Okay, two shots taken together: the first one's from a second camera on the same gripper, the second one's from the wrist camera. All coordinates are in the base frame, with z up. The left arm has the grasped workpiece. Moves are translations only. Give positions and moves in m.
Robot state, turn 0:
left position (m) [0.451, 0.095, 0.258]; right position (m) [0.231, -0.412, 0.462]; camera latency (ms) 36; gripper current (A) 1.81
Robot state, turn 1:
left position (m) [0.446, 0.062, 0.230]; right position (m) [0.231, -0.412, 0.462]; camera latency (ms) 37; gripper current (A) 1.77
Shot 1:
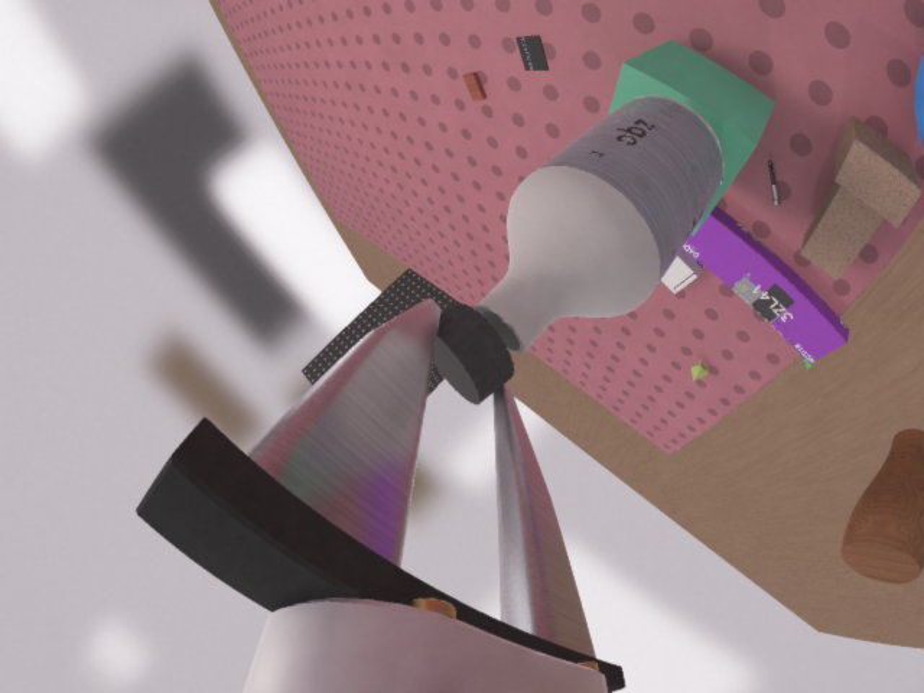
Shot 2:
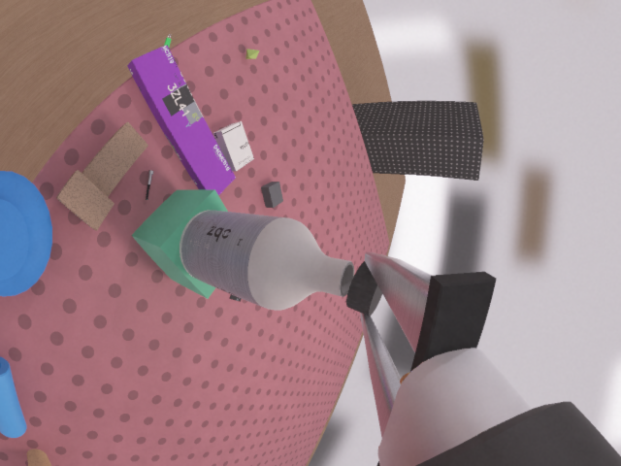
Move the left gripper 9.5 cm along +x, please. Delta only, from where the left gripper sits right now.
[0.095, 0.000, 0.000]

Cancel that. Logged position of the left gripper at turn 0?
[0.451, 0.095, 0.258]
